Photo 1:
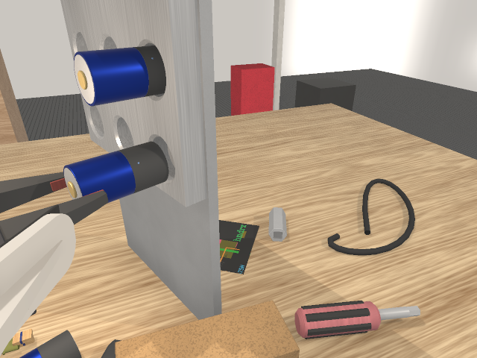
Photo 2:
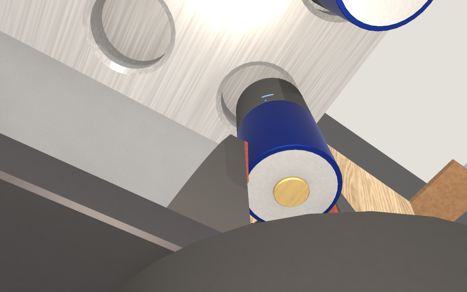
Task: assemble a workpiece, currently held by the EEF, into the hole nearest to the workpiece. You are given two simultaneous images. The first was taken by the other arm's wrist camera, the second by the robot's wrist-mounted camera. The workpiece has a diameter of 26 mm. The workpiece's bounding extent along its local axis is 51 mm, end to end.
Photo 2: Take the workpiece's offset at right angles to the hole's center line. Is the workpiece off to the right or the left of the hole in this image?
The right

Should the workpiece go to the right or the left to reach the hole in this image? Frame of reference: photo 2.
The left

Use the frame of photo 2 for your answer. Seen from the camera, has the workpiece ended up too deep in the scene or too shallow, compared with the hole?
Too deep

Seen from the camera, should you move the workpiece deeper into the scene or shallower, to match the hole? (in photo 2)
Shallower

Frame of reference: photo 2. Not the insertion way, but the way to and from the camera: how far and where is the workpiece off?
1.9 mm too far from the camera
